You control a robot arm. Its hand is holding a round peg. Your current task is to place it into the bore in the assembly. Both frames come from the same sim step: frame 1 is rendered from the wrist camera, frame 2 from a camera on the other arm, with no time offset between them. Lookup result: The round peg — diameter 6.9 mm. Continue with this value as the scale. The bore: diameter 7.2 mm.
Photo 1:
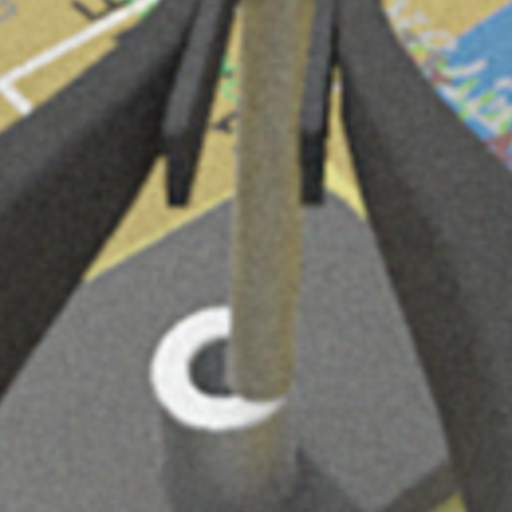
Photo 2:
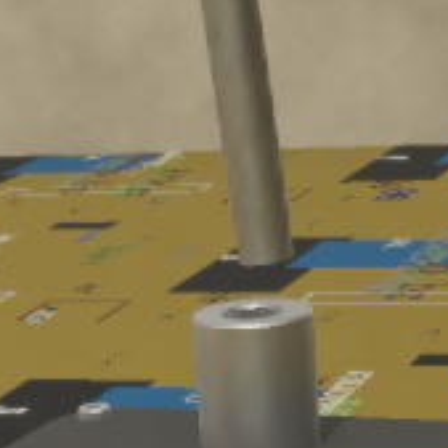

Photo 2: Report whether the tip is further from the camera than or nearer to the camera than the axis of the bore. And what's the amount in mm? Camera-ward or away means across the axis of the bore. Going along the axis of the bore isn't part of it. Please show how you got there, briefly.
Photo 2: tip at (267, 259), bore at (252, 311)
Photo 1: tip at (260, 375), bore at (223, 365)
Let g be the gap along the axis, d the offset away from photo 2's camera, and s the offset to the right in photo 2
s ≈ 2.2 mm
In photo 2 it looks 6.3 mm out along the axis: 0.98 g + 0.22 d = 6.3
In photo 1 it looks 3.7 mm across the axis (right is positive): 0.82 d - 0.57 s = 3.7
Solving: g = 5.1 mm, d = 6.0 mm
=> further, 6.0 mm
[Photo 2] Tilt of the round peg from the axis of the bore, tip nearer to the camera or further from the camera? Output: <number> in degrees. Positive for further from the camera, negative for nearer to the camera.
-1
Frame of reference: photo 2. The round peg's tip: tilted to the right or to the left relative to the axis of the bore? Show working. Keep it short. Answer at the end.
Tip at (267, 259)
30 mm back along its center line: (231, 14)
If it were straight, that would be at (251, 12)
The difference has a component of 20.2 px to the left
At about 8.4 px/mm, that's 20.2 / 8.4 = 2.4 mm
Its back end leans asin(2.4 / 30) = 5° that way, so its tip points to the right
=> right
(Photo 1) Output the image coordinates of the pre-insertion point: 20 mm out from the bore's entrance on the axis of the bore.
(216, 233)
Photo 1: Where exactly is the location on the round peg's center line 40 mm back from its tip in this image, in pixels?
(277, 62)
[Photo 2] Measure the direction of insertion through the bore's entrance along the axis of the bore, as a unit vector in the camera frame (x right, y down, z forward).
[0.10, 0.95, 0.31]
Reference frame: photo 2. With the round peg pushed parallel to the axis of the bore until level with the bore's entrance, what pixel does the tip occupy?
(269, 299)
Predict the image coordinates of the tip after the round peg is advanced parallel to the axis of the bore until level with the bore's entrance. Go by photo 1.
(261, 407)
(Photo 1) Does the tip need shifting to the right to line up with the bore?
no
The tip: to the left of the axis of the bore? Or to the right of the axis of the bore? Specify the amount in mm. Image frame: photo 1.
right, 3.8 mm
